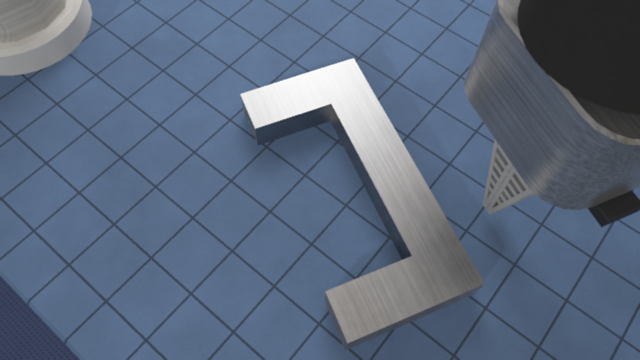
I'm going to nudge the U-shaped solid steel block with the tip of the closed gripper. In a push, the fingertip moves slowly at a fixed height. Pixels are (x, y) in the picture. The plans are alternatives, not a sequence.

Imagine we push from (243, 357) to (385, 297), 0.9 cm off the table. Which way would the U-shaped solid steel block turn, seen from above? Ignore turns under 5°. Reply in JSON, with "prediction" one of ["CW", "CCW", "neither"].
{"prediction": "CCW"}

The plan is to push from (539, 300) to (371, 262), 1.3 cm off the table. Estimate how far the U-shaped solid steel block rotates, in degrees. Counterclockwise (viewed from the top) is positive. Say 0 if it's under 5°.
-27

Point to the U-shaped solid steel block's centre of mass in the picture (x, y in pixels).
(365, 181)

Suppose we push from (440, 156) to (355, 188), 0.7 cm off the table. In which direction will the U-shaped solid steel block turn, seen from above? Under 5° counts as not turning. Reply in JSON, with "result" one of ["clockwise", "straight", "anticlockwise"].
{"result": "straight"}

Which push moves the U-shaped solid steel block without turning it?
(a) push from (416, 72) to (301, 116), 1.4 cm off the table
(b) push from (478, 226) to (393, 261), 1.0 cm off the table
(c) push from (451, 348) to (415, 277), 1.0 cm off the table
(c)

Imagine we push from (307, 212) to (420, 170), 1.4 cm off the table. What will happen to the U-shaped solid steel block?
It slides, and turns counterclockwise by about 10° (seen from above).
